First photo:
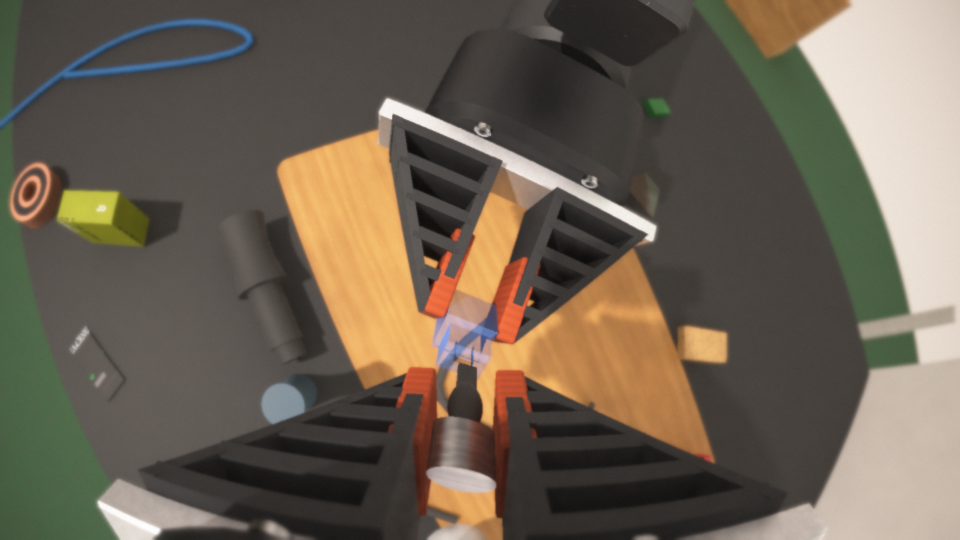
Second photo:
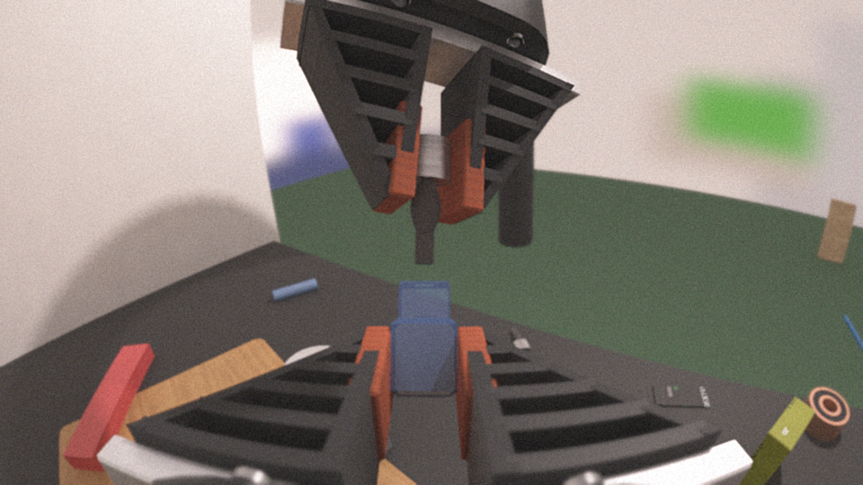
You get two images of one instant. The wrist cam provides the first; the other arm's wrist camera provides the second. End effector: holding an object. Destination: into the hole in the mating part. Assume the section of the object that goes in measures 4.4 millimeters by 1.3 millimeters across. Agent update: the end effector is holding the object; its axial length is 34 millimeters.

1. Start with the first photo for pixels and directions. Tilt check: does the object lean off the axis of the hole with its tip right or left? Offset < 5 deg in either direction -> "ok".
ok
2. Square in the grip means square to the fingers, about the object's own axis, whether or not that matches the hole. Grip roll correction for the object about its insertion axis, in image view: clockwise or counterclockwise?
counterclockwise
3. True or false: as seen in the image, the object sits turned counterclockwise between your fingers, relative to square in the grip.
False
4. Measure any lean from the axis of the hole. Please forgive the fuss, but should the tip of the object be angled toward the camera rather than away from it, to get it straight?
Yes
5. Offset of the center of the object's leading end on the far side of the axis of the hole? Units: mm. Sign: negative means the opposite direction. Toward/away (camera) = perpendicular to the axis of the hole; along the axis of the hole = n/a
-2.2
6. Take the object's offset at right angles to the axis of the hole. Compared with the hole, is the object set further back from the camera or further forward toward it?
Further forward
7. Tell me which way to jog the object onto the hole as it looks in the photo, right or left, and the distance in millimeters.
Left, 1.0 millimeters
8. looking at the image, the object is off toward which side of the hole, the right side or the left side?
the right side
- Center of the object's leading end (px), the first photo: (467, 366)
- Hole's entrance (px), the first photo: (463, 362)
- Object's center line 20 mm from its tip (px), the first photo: (464, 425)
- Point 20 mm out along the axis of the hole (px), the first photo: (459, 420)
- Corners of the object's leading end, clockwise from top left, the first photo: (459, 362), (477, 367), (475, 371), (457, 366)
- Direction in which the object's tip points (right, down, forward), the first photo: [0.00, -0.37, 0.93]
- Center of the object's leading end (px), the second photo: (423, 263)
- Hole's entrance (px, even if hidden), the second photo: (424, 285)
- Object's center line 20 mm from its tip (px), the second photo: (426, 186)
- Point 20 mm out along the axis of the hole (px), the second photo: (425, 208)
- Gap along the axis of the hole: 4.5 mm
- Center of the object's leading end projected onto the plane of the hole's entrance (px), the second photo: (423, 282)
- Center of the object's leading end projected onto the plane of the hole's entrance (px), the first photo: (467, 355)
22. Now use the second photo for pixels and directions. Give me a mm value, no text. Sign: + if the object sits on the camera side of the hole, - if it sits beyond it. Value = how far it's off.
2.4
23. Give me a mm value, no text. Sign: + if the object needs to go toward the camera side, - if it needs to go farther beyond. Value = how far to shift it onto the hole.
-2.4
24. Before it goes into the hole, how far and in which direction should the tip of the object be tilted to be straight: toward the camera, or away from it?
3° toward the camera
